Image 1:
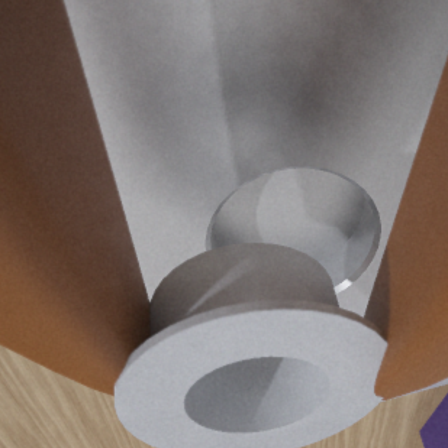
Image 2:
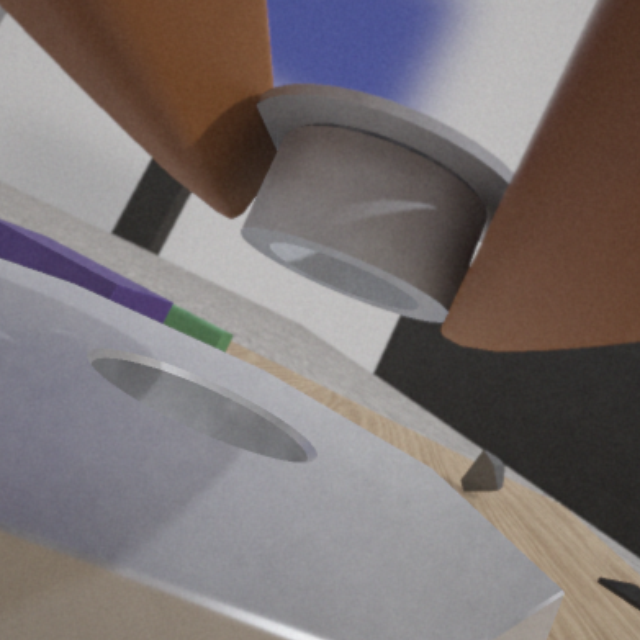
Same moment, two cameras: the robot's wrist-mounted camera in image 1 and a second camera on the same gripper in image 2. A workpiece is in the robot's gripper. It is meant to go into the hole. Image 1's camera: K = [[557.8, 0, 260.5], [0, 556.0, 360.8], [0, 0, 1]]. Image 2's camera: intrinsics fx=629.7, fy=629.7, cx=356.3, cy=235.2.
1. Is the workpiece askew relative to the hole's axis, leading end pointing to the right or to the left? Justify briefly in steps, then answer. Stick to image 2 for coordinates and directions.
Leading end at [343, 277]
20 mm back along its center line: [385, 178]
If it were straight, that would be at [391, 177]
The difference has a component of 5.0 px to the left
At about 5.49 px/mm, that's 5.0 / 5.49 = 0.9 mm
Its back end leans asin(0.9 / 20) = 3° that way, so its leading end points to the right
Final answer: right
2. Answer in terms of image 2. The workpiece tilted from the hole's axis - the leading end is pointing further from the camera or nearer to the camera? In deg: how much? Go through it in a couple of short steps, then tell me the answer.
Leading end at [343, 277]
20 mm back along its center line: [385, 178]
If it were straight, that would be at [391, 177]
The difference has a component of 2.7 px further from the camera
At about 1.36 px/mm, that's 2.7 / 1.36 = 2.0 mm
Its back end leans asin(2.0 / 20) = 6° that way, so its leading end points nearer to the camera
Final answer: nearer, 6°
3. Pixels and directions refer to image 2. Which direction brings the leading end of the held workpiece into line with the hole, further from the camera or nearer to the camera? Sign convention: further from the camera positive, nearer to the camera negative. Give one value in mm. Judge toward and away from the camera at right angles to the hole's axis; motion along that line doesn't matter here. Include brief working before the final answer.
Image 2: leading end at [343, 277], hole at [206, 402]
Image 1: leading end at [243, 310], hole at [293, 245]
Let g be the gap along the axis, d the offset away from image 2's camera, and s the offset to the right in image 2
s ≈ 12.5 mm
In image 2 it looks 28.4 mm out along the axis: 0.98 g + 0.19 d - 0.01 s = 28.4
In image 1 it looks 11.5 mm out along the axis: 0.64 g + 0.77 d + 0.03 s = 11.5
Solving: g = 31.4 mm, d = -11.6 mm
Final answer: 11.6
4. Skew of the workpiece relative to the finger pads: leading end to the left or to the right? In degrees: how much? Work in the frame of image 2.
right, 7°
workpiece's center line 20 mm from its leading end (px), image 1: [256, 390]
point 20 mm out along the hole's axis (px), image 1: [303, 299]
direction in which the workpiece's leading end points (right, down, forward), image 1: [-0.14, -0.82, 0.55]
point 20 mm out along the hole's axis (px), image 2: [254, 304]
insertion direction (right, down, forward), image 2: [-0.43, 0.89, -0.14]
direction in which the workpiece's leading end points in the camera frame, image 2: [-0.38, 0.90, -0.23]
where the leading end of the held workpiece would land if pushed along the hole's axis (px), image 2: [264, 444]
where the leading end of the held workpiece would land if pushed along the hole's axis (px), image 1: [236, 220]
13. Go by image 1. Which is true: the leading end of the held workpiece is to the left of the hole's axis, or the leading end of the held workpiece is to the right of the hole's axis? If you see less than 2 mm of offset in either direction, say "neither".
left
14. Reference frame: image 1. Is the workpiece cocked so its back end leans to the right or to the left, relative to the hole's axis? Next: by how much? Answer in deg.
right, 3°
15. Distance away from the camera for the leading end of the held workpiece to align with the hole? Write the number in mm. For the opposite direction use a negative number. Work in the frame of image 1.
10.3
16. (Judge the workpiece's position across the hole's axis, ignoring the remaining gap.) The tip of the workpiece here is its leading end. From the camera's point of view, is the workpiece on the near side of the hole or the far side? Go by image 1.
The near side.
